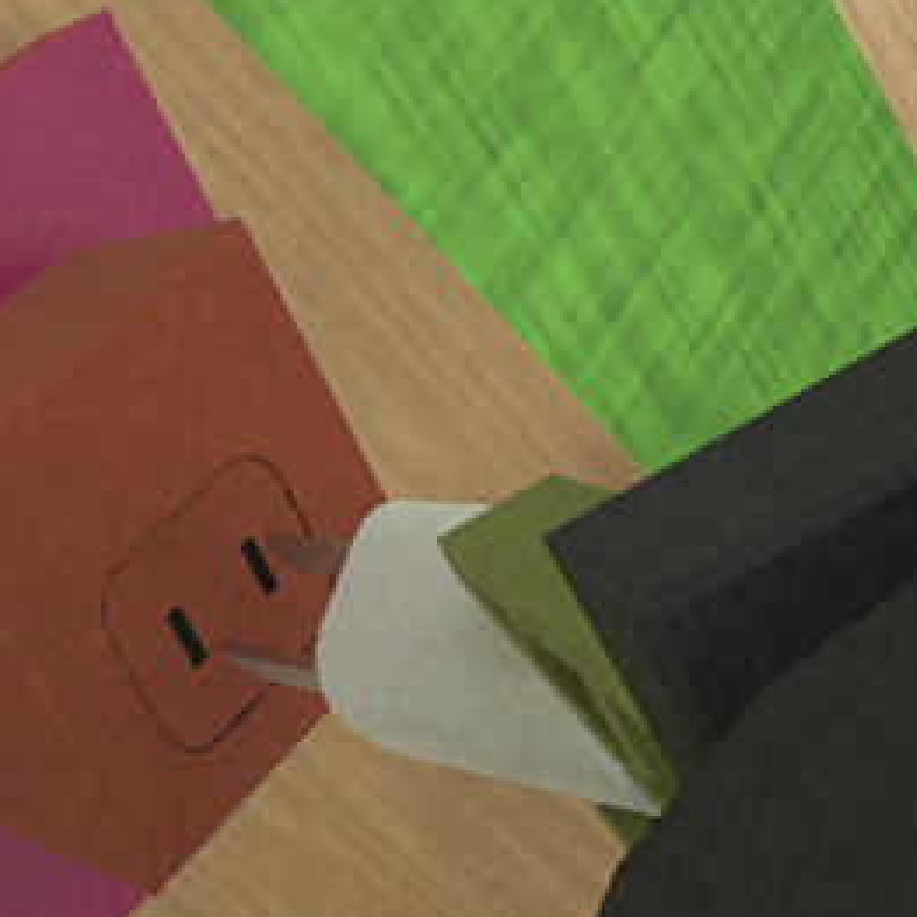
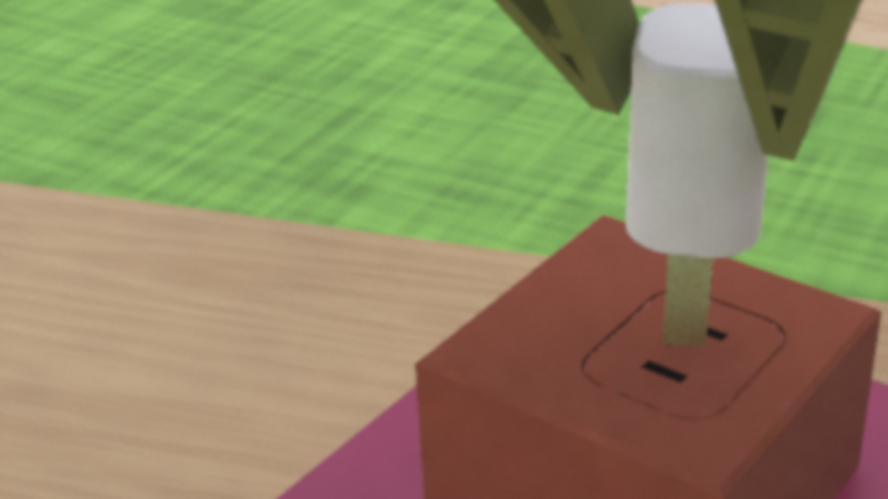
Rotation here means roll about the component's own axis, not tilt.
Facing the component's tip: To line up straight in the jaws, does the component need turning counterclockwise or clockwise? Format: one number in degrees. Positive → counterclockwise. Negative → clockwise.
+22

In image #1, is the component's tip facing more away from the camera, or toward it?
away
